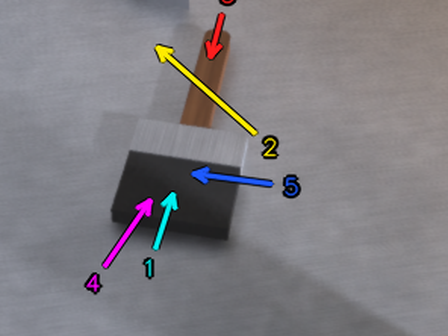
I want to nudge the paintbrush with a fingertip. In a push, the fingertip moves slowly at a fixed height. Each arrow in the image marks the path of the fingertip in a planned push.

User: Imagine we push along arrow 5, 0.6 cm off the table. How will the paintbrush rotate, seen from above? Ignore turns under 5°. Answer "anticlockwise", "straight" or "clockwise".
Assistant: clockwise
